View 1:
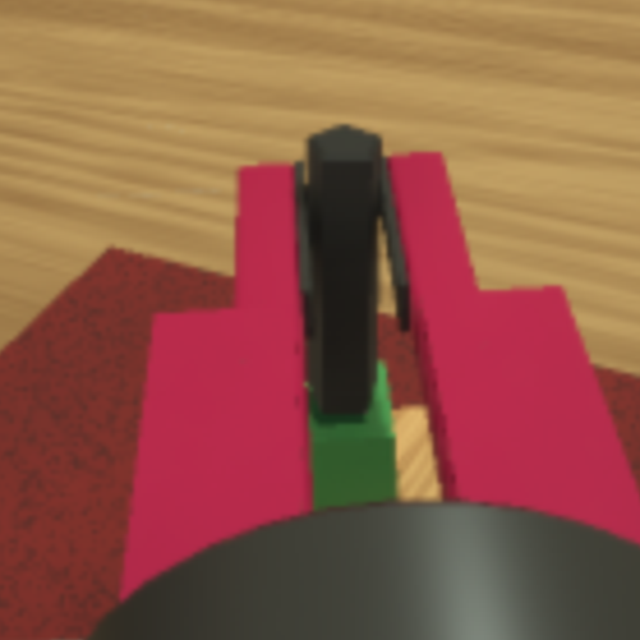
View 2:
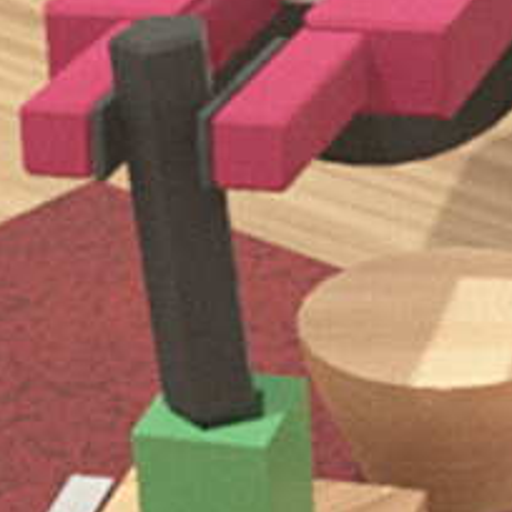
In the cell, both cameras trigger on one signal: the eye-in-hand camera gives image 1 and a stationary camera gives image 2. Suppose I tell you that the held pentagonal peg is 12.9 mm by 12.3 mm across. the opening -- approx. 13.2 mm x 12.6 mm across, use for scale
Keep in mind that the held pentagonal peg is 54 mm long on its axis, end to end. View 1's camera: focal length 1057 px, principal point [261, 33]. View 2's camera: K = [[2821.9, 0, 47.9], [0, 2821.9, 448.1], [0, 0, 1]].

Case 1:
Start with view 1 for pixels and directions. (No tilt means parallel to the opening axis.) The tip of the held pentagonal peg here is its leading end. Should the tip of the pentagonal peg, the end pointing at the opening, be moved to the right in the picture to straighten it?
Yes
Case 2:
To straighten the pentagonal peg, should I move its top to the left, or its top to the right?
Top to the left
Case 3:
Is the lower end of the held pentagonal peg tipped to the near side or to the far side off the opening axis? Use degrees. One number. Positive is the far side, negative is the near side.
0
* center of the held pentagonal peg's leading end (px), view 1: [342, 396]
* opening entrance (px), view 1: [339, 400]
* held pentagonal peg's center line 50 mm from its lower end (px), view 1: [344, 160]
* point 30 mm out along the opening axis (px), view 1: [328, 265]
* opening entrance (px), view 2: [220, 405]
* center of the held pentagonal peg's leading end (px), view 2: [213, 403]
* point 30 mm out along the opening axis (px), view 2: [205, 204]
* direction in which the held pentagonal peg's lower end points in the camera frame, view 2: [0.16, 0.87, 0.47]
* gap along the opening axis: 0.5 mm
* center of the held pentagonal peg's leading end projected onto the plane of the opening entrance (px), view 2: [214, 406]
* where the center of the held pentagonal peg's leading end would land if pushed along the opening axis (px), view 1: [342, 398]
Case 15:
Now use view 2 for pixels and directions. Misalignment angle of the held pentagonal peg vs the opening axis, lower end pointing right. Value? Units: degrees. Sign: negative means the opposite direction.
4
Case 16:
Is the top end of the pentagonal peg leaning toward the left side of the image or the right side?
Left side
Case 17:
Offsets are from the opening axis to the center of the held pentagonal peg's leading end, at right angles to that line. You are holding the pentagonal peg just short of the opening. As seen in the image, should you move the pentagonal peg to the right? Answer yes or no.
Yes
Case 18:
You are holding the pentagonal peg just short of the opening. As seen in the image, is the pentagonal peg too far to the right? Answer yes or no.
No
